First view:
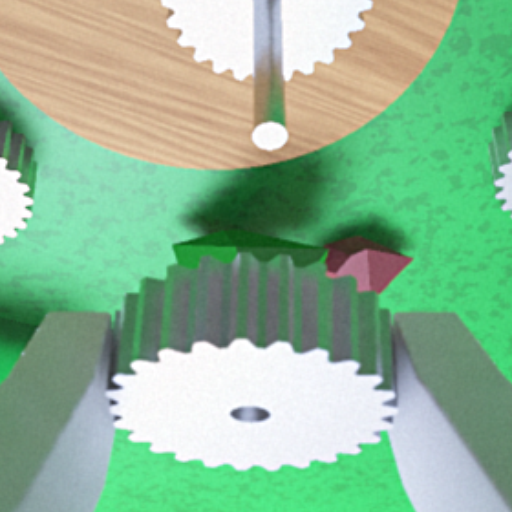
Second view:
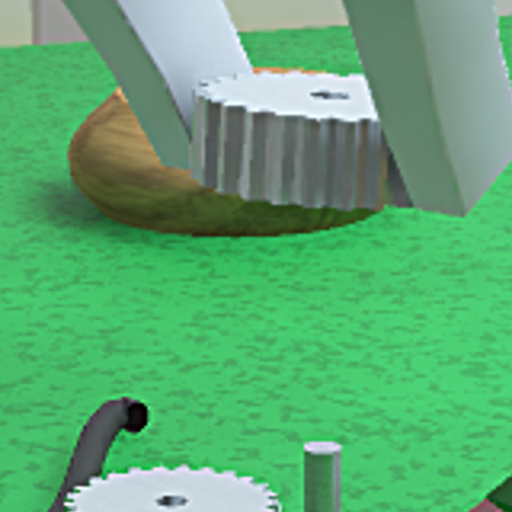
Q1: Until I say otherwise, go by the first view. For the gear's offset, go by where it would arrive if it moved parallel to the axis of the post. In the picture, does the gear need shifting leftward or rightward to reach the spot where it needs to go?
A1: It needs shifting rightward.

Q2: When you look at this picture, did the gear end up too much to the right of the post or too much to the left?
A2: left

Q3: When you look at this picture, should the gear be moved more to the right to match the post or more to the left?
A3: right

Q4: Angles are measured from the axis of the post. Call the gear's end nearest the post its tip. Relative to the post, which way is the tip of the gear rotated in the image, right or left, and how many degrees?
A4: Right, 2 degrees

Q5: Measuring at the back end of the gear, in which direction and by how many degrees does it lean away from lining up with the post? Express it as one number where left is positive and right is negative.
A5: +2°

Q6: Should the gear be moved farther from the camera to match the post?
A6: Yes

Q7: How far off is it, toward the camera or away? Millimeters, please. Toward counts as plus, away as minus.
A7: +2.8 mm

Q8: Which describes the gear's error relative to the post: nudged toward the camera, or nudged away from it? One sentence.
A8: It's nudged toward the camera.

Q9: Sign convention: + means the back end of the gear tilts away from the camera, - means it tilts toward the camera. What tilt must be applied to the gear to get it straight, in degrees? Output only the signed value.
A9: -3

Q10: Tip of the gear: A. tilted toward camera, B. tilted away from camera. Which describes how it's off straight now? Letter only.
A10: A

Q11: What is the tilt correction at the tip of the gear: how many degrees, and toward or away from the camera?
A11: 3° away from the camera
